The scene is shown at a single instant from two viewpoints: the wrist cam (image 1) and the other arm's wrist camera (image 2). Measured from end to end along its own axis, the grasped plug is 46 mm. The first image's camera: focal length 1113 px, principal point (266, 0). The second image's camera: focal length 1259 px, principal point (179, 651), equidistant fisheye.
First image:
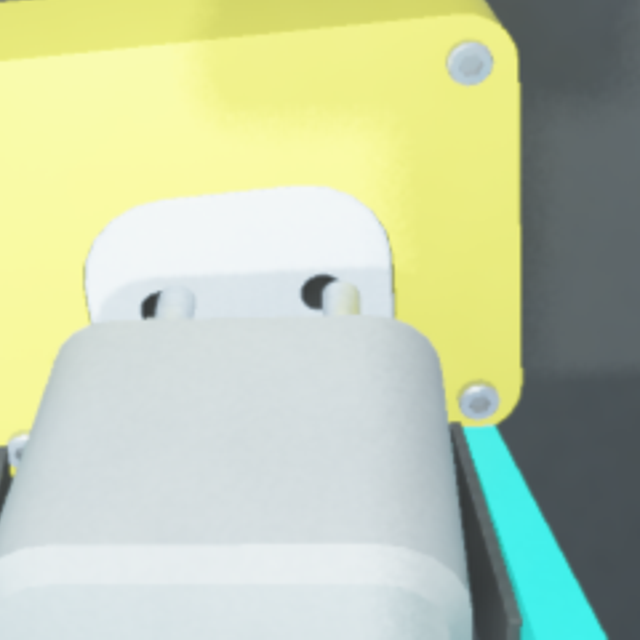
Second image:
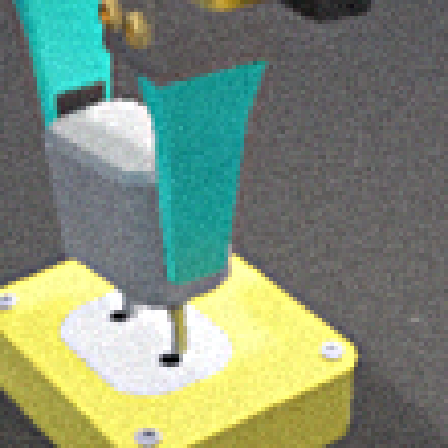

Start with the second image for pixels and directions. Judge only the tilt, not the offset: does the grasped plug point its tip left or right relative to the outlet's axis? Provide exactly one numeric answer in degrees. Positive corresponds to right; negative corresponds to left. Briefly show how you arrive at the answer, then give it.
Tip at (157, 331)
30 mm back along its center line: (138, 206)
If it were straight, that would be at (153, 210)
The difference has a component of 14.4 px left
At about 5.14 px/mm, that's 14.4 / 5.14 = 2.8 mm
Its back end leans asin(2.8 / 30) = 5° that way, so its tip points right
=> 5
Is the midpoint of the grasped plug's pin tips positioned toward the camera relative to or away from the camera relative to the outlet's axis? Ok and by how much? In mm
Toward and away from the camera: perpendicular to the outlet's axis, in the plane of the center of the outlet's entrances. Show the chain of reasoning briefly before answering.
The second image: tip at (157, 331), outlet at (144, 337)
The first image: tip at (259, 295), outlet at (242, 301)
Let g be the gap along the axis, d the offset away from the second image's camera, and s the offset to the right in the second image
s ≈ 2.8 mm
In the second image it looks 1.0 mm out along the axis: 0.79 g + 0.61 d = 1.0
In the first image it looks 2.1 mm across the axis (right is positive): -0.87 d + 0.5 s = 2.1
Solving: g = 1.9 mm, d = -0.8 mm
=> Toward, 0.8 mm
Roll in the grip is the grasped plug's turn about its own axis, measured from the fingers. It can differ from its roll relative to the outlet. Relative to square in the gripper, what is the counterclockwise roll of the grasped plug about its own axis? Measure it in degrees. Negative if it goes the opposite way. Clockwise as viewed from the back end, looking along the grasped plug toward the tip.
3
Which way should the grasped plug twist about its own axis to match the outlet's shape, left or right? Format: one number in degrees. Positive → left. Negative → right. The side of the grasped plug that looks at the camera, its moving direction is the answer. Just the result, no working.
-1
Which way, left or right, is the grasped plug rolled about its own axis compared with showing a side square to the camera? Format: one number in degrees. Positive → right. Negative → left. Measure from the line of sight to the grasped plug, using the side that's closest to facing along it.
28
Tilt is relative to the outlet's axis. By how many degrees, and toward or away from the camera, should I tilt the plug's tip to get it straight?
5 degrees, away from the camera.
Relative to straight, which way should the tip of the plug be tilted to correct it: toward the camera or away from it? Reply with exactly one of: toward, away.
away
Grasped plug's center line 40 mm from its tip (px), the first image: (228, 601)
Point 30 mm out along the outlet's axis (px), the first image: (253, 495)
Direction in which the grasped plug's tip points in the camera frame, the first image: [0.06, -0.39, 0.92]
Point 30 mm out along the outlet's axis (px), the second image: (139, 217)
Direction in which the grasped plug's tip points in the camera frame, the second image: [0.11, 0.67, 0.73]
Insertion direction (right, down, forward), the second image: [0.02, 0.62, 0.79]
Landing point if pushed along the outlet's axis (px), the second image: (157, 338)
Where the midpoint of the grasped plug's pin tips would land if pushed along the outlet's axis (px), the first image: (258, 285)
